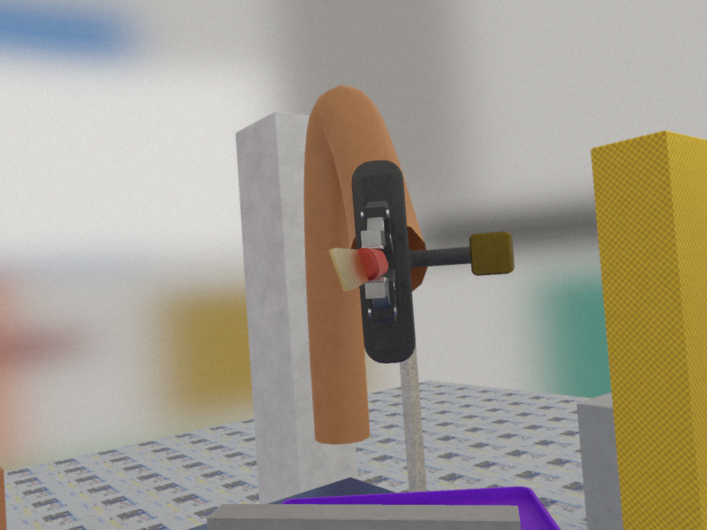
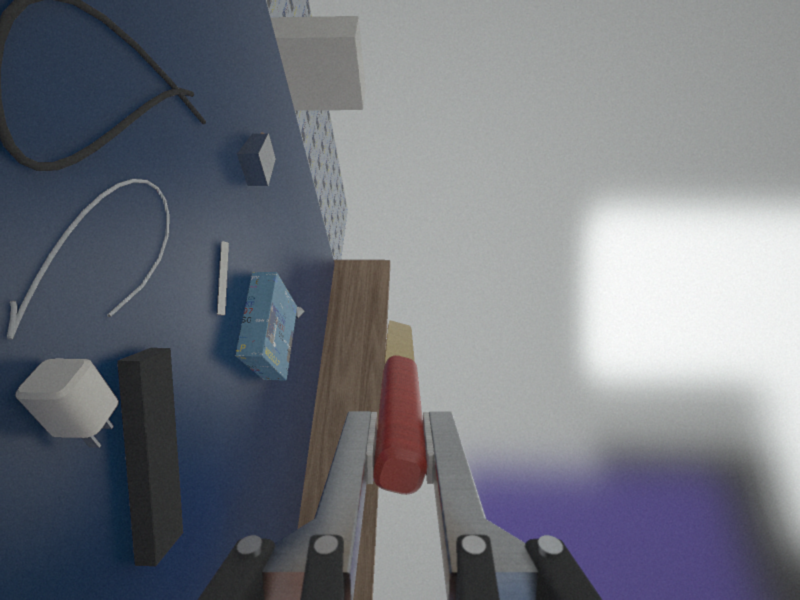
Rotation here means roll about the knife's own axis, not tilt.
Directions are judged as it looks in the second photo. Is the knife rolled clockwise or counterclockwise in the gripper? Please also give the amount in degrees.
16 deg clockwise
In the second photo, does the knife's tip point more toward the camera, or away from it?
Away
